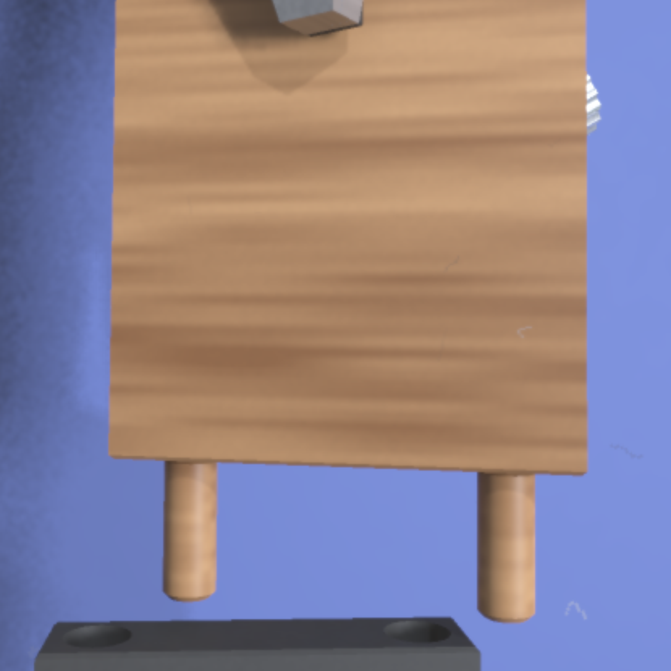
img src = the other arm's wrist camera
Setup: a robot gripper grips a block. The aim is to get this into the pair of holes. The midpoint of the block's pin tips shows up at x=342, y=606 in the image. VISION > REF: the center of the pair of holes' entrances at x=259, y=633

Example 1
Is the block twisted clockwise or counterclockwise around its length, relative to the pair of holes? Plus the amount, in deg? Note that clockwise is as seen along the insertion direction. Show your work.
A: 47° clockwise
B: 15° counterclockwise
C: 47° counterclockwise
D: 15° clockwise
Across its tip, its midline runs from x=164, y=594 to x=533, y=618
Matched to the pair of holes, that would run from x=155, y=608 to x=523, y=603
So it's rolled about 15° clockwise
Final answer: D
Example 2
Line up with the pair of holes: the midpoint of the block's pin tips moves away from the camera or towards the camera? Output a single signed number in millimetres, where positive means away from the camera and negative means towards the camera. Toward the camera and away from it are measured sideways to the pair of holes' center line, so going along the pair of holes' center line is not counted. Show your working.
Tip at x=342, y=606, pair of holes at x=259, y=633
Gap along the axis ≈ 2.5 mm
Pushed straight in, it lands at x=342, y=633
Its miss has a component of 2.0 px away from the camera
Scale that way ≈ 3.45 px/mm
Offset = 2.0 / 3.45 = 0.6 mm
Final answer: -0.6
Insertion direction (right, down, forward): [-0.01, 1.00, -0.04]
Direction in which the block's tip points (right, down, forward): [-0.01, 1.00, -0.04]
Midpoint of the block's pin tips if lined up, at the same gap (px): x=259, y=606
